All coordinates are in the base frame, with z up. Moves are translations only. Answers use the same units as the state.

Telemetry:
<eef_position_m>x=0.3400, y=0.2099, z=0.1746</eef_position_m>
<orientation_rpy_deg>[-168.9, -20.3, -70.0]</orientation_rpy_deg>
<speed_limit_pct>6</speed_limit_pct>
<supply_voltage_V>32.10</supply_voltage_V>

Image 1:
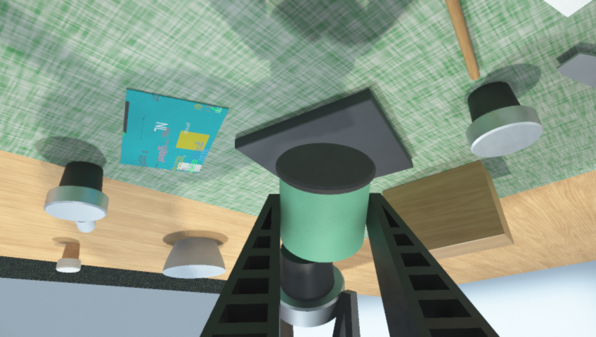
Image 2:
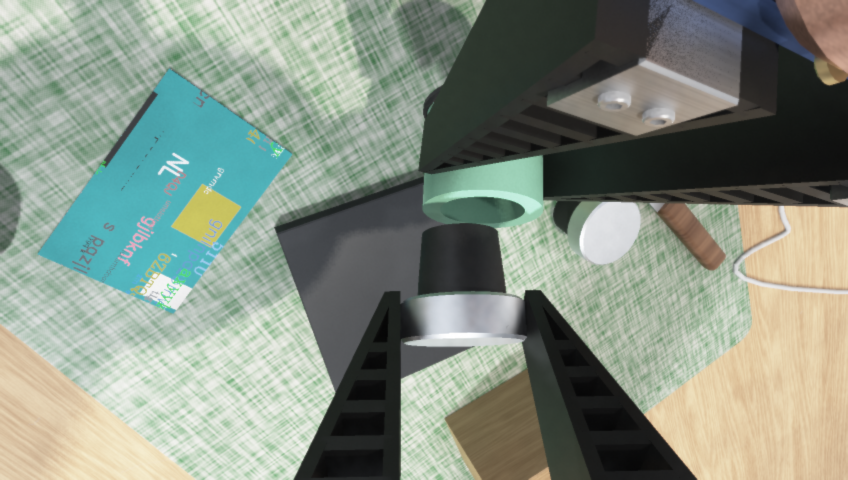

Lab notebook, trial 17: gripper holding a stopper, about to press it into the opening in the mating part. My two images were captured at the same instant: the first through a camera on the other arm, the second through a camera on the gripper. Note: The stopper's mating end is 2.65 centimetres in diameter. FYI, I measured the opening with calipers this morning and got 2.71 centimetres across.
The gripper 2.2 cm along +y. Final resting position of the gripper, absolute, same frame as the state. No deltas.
x=0.3400, y=0.2319, z=0.1746
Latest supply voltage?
32.10 V
